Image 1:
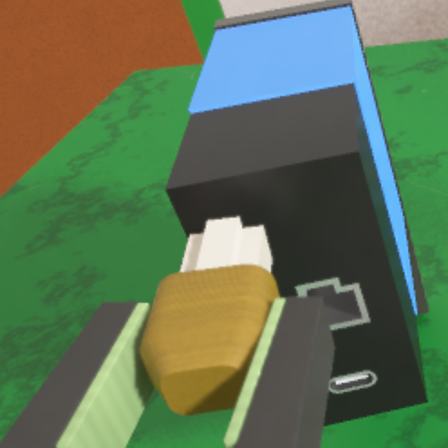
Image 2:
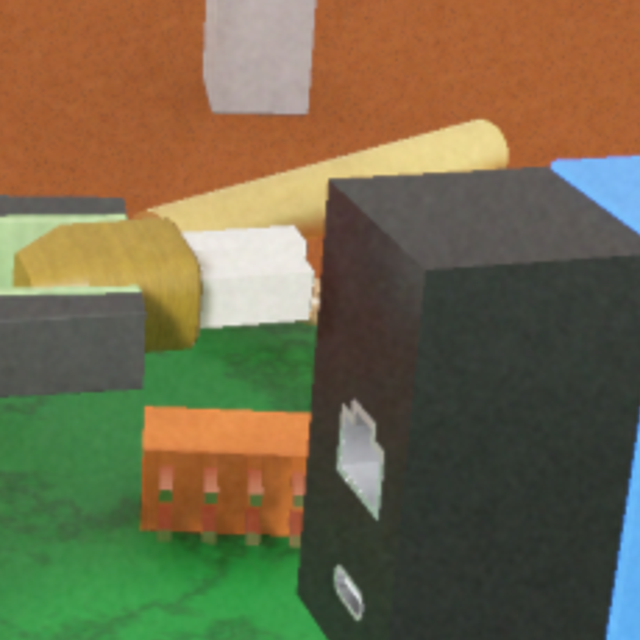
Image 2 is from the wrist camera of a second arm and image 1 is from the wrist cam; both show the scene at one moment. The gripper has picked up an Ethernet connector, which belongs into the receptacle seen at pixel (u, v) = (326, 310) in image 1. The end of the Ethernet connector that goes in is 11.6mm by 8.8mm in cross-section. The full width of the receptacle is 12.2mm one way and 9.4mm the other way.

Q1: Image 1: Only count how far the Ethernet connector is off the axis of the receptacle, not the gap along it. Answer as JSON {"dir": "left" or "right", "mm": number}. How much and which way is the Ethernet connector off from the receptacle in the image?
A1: {"dir": "left", "mm": 16.9}
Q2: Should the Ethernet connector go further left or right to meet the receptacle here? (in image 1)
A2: right
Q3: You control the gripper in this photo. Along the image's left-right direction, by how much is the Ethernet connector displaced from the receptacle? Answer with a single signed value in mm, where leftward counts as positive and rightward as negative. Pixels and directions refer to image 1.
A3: +16.9 mm
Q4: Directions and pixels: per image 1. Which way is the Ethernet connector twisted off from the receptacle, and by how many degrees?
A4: Clockwise, 5°
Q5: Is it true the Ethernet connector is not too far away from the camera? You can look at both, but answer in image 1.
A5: Yes
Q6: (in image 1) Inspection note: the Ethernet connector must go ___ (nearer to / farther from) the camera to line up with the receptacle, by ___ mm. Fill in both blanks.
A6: Farther from, 16.9 mm
